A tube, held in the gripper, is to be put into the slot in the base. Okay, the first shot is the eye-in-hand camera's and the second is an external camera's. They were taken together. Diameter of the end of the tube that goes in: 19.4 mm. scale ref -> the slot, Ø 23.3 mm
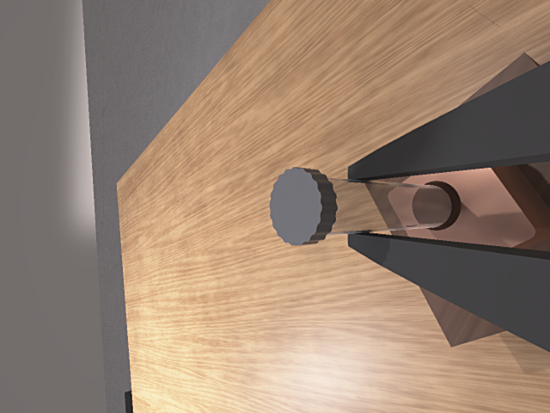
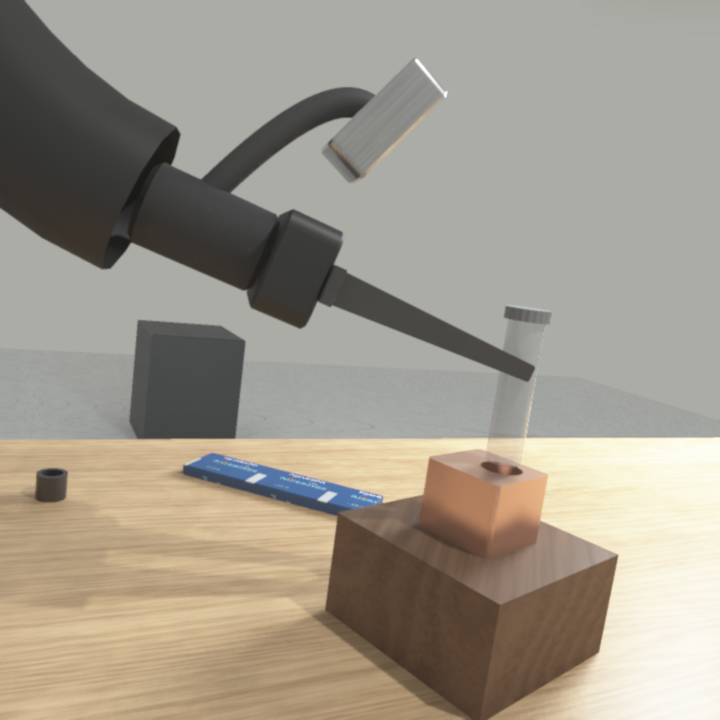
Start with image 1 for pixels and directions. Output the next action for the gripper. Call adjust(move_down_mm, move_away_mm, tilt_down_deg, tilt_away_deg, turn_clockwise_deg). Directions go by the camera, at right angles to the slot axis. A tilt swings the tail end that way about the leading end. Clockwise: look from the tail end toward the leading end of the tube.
adjust(-0.4, -0.2, 0, 0, 0)
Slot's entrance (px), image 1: [435, 205]
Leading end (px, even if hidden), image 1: [431, 206]
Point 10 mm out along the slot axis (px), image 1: [424, 205]
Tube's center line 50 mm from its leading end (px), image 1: [364, 206]
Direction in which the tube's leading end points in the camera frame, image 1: [0.78, 0.00, 0.63]
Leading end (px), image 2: [502, 462]
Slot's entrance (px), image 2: [501, 468]
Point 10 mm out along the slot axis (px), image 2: [504, 450]
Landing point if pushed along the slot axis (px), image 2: [501, 468]
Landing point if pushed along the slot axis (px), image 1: [434, 206]
